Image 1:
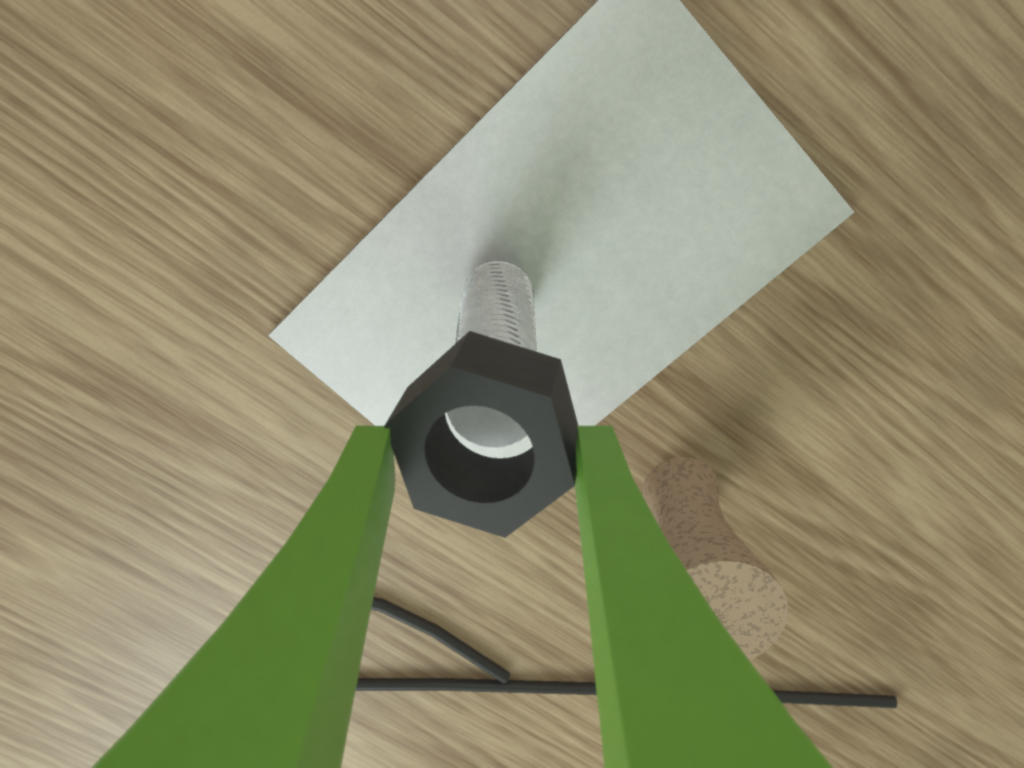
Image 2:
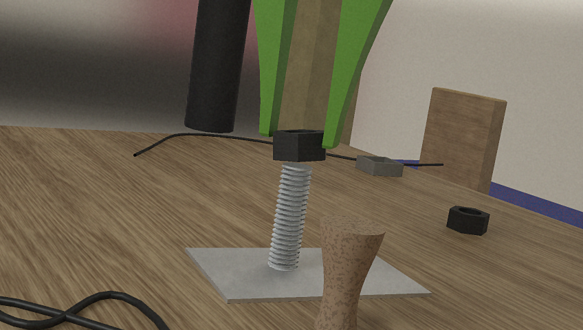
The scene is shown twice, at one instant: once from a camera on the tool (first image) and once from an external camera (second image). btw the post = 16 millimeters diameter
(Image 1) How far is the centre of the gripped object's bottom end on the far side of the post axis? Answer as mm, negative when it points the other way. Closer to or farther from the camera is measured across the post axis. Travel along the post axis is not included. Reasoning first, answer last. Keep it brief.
Image 1: leading end at (495, 413), post at (493, 409)
Image 2: leading end at (300, 158), post at (297, 165)
Let g be the gap along the axis, d the offset away from image 1's camera, and s the offset to the right in image 1
s ≈ 0.3 mm
In image 1 it looks 0.6 mm out along the axis: 0.47 g + 0.88 d = 0.6
In image 2 it looks 3.6 mm out along the axis: 0.98 g - 0.17 d - 0.06 s = 3.6
Solving: g = 3.5 mm, d = -1.2 mm
Final answer: -1.2
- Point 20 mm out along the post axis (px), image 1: (490, 474)
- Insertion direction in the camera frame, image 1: [0.00, -0.45, 0.90]
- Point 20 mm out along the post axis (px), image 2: (303, 126)
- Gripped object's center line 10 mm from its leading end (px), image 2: (300, 138)
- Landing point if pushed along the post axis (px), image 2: (299, 165)
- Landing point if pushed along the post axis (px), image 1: (495, 403)

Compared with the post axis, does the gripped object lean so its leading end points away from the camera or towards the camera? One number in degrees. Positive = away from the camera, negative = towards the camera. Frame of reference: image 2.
-3

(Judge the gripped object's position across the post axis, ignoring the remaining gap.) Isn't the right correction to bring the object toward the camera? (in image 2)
Yes

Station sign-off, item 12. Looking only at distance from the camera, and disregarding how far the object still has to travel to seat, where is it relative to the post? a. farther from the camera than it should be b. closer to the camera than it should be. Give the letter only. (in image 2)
a
